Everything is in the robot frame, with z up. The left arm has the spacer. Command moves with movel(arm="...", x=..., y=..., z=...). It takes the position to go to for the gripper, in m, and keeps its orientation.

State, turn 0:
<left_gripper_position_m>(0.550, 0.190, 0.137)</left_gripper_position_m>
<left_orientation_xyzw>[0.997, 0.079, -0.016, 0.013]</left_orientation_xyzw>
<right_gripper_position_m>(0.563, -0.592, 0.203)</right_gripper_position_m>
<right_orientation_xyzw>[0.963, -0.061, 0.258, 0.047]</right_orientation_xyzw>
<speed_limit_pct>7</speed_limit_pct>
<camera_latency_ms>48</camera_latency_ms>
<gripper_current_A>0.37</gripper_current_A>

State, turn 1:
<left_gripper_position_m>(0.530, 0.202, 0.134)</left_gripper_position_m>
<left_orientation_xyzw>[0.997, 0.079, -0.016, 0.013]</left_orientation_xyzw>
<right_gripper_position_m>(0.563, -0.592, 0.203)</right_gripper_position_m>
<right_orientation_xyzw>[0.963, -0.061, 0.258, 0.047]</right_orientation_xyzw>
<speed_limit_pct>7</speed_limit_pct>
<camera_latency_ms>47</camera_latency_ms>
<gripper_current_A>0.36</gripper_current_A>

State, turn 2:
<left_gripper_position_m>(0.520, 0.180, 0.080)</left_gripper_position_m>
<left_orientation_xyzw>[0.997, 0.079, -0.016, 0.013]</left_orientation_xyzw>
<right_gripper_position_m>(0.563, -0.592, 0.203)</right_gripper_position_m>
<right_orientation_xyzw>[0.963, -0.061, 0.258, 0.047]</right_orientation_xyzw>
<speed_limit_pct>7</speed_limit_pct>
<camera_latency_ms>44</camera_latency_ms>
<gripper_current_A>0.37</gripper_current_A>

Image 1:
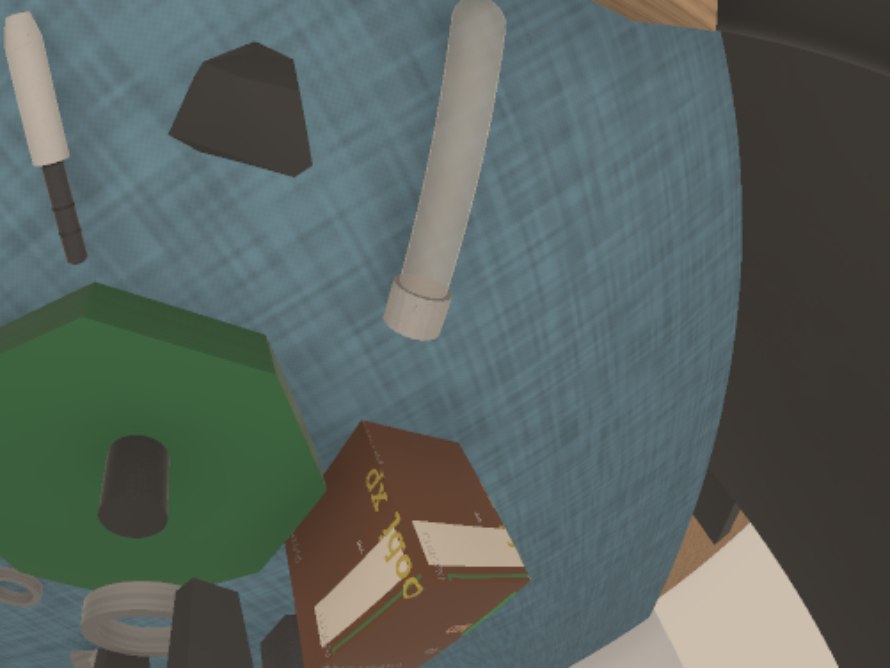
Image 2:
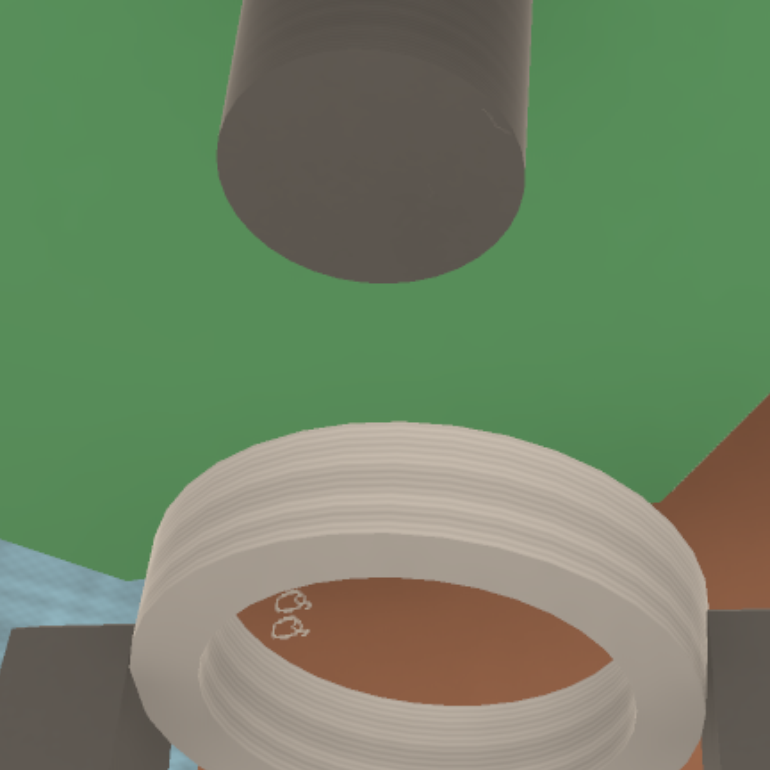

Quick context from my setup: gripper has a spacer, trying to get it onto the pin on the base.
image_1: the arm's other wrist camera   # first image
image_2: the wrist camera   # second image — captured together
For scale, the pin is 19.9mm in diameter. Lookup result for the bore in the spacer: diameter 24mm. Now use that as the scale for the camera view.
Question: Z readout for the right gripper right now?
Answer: 0.203

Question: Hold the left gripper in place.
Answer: movel(arm="left", x=0.520, y=0.180, z=0.080)
